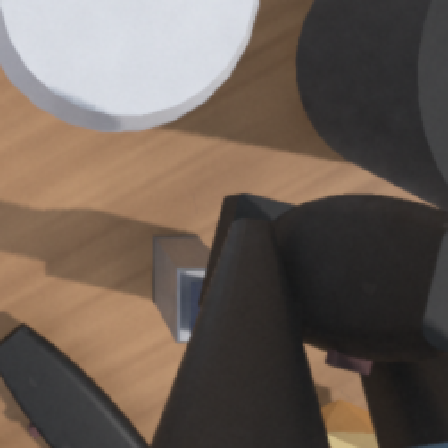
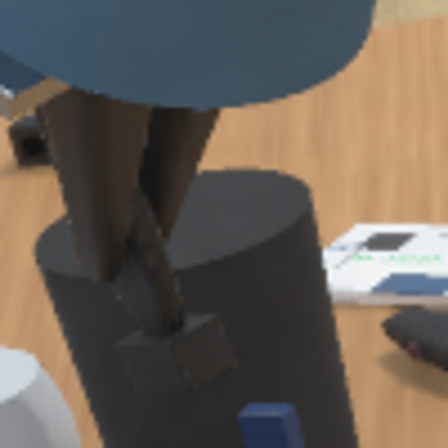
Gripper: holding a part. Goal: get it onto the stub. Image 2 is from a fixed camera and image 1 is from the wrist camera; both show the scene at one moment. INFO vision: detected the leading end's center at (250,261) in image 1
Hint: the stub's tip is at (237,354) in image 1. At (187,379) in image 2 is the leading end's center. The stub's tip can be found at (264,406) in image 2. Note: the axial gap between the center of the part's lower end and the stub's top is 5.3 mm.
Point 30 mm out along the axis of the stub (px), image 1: (288,424)
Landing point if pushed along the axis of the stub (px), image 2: (194,403)
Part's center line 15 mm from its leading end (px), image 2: (156,310)
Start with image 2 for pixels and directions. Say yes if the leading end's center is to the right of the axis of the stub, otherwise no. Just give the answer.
No
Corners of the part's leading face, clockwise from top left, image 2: (134,394), (181,365), (239,363), (192,393)
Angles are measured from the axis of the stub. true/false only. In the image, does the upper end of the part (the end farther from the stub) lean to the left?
true
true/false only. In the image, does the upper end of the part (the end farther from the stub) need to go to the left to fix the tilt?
false
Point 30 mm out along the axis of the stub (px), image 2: (227,266)
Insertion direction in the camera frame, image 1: [-0.05, -0.15, 0.99]
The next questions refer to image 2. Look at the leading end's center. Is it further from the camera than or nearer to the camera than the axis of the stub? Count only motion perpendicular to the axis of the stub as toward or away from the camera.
Further
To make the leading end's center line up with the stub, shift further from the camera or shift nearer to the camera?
Nearer
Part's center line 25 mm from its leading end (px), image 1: (297,267)
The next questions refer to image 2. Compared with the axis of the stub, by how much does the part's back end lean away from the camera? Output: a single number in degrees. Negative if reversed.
7
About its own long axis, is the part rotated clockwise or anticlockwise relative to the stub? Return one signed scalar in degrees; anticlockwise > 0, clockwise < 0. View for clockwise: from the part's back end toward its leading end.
-15
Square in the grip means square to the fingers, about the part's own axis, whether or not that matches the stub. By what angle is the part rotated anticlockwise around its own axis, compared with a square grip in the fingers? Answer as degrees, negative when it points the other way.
-6
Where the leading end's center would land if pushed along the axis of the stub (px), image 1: (242,253)
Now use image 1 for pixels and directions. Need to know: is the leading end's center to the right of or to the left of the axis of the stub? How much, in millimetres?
0.4 mm right
